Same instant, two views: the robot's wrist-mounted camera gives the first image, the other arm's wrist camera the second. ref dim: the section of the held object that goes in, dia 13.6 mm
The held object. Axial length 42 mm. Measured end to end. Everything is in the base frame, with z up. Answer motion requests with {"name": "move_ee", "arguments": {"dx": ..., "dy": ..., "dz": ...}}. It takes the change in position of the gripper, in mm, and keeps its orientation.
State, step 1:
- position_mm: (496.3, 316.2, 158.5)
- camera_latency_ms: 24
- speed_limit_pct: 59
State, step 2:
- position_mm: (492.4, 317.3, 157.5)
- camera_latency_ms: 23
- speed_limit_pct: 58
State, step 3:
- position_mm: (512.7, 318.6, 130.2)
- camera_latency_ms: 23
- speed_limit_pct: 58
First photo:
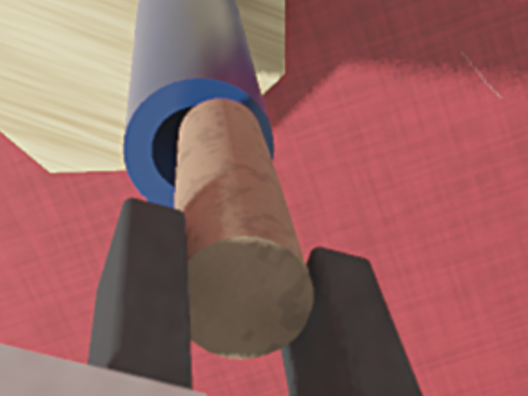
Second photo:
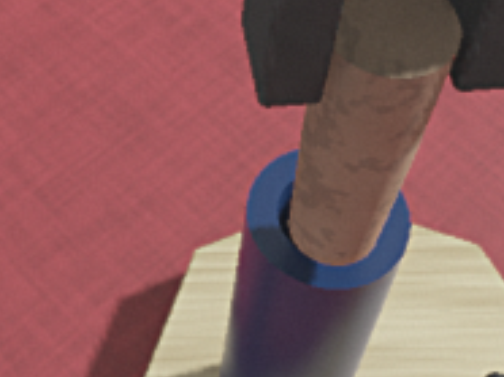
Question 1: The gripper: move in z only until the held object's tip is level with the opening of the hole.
{"name": "move_ee", "arguments": {"dx": 0.0, "dy": 0.0, "dz": -6.4}}
